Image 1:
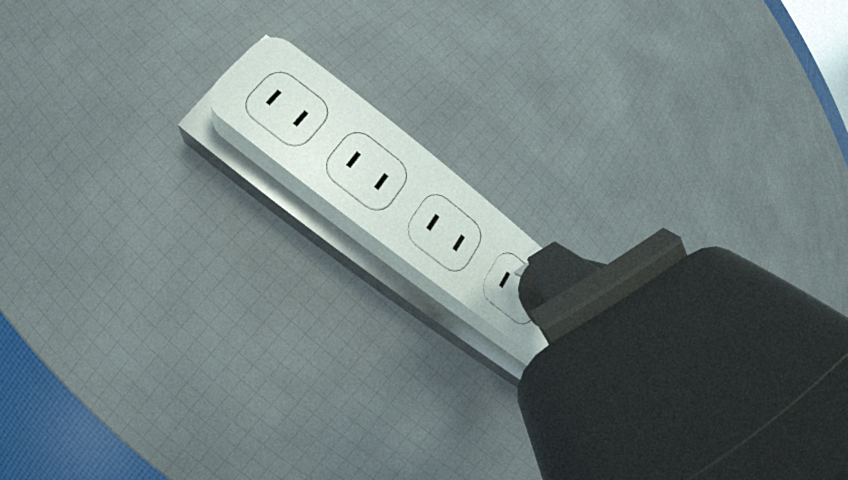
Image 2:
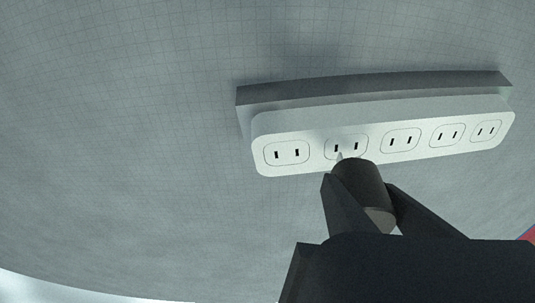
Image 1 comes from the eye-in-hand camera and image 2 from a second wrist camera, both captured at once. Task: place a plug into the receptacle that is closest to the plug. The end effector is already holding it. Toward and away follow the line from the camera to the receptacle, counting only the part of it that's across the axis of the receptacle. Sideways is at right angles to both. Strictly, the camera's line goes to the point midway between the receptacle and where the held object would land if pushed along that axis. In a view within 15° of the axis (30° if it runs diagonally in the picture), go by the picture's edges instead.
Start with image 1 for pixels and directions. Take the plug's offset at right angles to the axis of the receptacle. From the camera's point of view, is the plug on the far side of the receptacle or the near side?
The far side
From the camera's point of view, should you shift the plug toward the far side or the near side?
The near side
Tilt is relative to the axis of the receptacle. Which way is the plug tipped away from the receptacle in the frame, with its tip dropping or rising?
rising
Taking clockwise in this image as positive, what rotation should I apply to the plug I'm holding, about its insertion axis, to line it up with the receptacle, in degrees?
-17°
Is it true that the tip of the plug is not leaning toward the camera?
Yes
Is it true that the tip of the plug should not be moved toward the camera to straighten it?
No
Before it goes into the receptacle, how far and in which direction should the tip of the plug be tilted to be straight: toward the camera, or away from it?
7° toward the camera
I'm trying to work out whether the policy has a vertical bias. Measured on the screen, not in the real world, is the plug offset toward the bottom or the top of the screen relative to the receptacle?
Top
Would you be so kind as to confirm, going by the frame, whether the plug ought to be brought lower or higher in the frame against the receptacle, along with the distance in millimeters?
Lower, 2.5 mm
